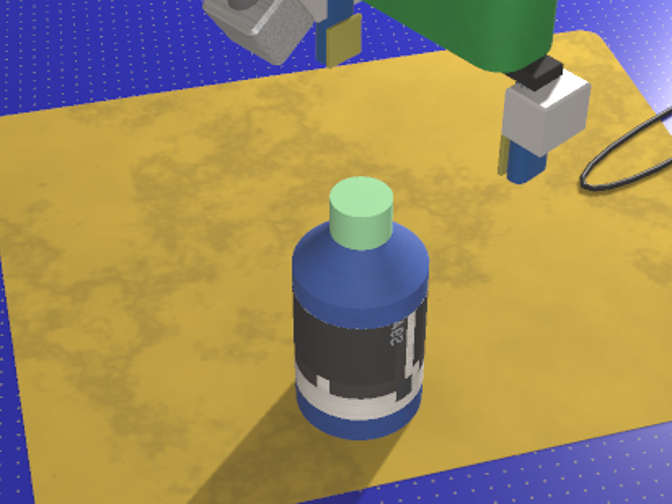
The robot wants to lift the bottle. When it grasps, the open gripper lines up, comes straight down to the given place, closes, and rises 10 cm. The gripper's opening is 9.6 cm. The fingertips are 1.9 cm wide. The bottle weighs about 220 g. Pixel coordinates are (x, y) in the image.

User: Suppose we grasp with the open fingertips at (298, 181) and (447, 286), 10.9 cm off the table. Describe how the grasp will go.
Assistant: It's held firmly, and lifts cleanly.
